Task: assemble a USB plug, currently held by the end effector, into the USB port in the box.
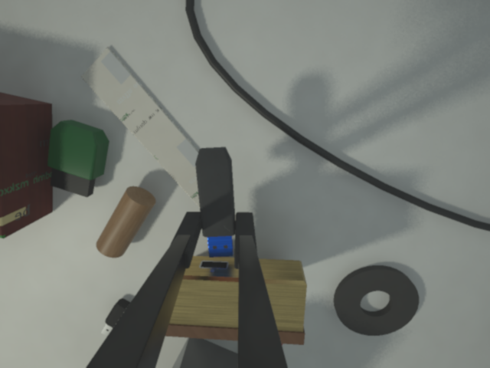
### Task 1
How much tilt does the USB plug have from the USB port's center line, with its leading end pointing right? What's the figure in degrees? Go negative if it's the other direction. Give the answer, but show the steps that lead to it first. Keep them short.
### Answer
Leading end at (221, 254)
50 mm back along its center line: (213, 157)
If it were straight, that would be at (219, 157)
The difference has a component of 5.6 px left
At about 2.23 px/mm, that's 5.6 / 2.23 = 2.5 mm
Its rear end leans asin(2.5 / 50) = 3° that way, so its leading end points right
So: +3
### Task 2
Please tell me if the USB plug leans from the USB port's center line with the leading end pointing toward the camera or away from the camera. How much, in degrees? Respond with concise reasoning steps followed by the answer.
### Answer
If it were straight, the USB plug would be seen about 58° from end-on
It's seen about 59° from end-on
Its rear end leans 59 - 58 = 1° away from the camera, so its leading end points toward the camera
So: Toward, 1 deg
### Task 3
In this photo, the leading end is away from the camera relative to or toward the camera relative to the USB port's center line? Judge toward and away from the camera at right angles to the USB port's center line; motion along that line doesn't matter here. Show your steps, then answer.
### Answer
Leading end at (221, 254), USB port at (214, 264)
Gap along the axis ≈ 3.0 mm
Pushed straight in, it lands at (221, 259)
Its miss has a component of 4.4 px away from the camera
Scale that way ≈ 1.16 px/mm
Offset = 4.4 / 1.16 = 3.8 mm
So: Away
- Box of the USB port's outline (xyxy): [200, 261, 227, 268]
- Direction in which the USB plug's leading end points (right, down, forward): [0.05, 0.96, 0.28]
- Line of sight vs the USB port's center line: 56 deg
